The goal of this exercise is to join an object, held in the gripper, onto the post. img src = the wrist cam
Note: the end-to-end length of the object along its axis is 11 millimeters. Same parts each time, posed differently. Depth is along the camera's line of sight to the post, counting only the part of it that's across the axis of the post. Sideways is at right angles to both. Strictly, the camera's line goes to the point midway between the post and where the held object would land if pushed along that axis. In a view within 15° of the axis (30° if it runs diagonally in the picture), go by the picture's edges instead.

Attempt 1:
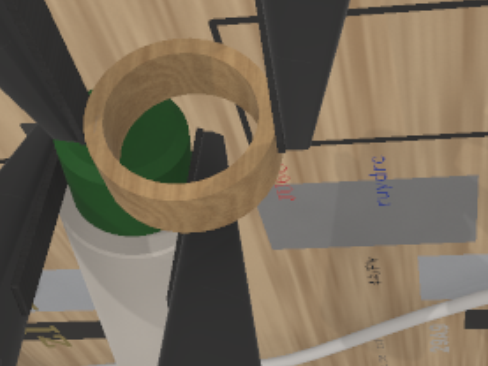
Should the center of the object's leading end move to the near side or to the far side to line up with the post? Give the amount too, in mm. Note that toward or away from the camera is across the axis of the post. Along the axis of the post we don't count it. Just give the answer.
Far side, 10.7 mm

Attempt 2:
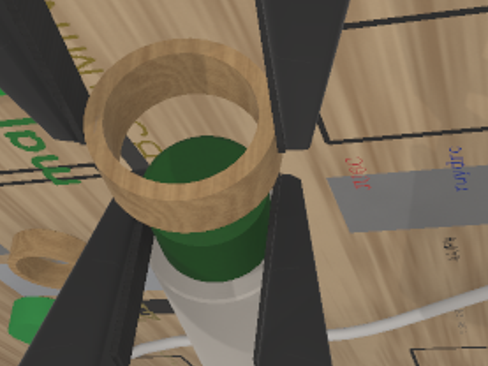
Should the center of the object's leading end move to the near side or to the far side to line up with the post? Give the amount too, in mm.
0.0 mm

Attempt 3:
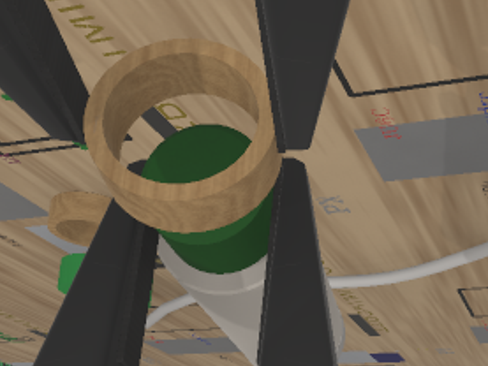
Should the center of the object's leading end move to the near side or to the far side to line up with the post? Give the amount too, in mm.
Near side, 1.8 mm

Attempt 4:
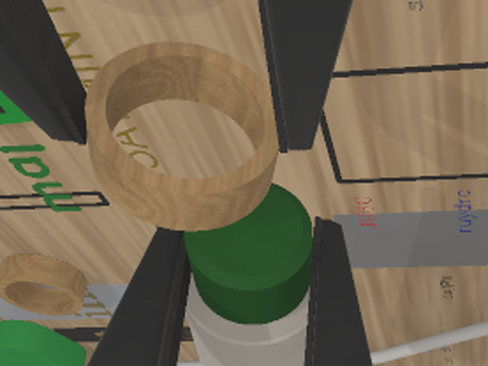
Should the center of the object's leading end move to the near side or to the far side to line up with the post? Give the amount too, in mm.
Near side, 9.4 mm

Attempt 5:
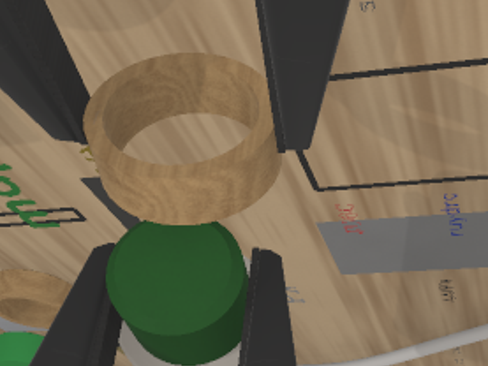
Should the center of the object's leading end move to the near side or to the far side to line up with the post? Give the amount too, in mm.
Near side, 16.5 mm
